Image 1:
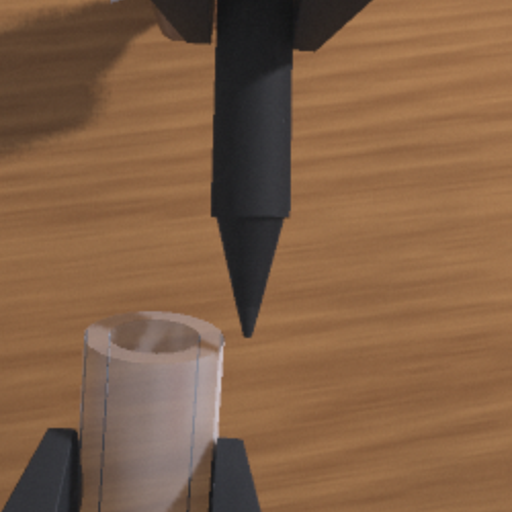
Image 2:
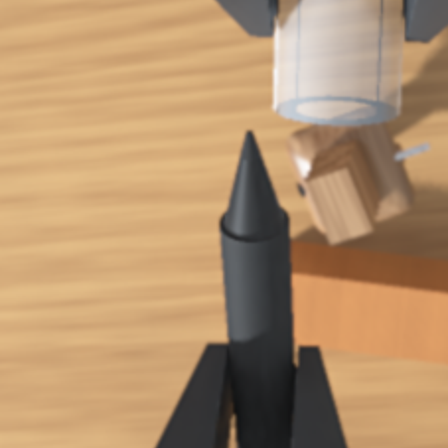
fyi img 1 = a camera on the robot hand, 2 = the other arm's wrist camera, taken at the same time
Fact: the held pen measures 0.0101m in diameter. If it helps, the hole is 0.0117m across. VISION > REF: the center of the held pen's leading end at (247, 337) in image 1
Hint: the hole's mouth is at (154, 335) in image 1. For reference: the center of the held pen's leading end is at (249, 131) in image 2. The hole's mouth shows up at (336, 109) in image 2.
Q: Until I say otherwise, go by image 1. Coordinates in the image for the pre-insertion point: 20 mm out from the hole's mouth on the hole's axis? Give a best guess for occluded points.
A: (164, 182)

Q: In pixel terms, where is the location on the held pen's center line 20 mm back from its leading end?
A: (251, 173)

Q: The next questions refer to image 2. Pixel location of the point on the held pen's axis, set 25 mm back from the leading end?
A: (257, 279)

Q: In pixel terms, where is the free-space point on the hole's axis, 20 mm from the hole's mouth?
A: (331, 245)

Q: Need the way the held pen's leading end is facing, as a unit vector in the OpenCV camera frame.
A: [-0.01, -0.91, -0.41]

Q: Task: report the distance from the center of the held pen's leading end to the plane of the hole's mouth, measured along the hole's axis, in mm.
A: 2.4 mm

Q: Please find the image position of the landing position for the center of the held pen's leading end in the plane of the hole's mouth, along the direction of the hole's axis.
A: (249, 114)

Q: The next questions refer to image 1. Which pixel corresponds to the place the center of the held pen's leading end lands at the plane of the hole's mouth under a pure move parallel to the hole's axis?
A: (246, 356)

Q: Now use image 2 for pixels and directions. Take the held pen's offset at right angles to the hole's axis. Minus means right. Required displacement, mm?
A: -12.0 mm

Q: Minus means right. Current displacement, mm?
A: 12.0 mm

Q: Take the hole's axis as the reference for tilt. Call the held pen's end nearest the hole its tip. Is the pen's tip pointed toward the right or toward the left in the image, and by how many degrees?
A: Toward the left, 3°

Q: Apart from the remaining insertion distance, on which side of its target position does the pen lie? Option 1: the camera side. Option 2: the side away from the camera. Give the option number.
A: 1

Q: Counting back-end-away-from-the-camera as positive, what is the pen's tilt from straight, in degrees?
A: 16 degrees

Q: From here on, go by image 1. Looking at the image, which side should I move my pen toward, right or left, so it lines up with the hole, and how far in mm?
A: Left, 11.6 mm

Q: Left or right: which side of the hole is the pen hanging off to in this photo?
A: right

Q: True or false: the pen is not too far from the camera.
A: True

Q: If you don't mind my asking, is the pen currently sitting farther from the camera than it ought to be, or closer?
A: closer
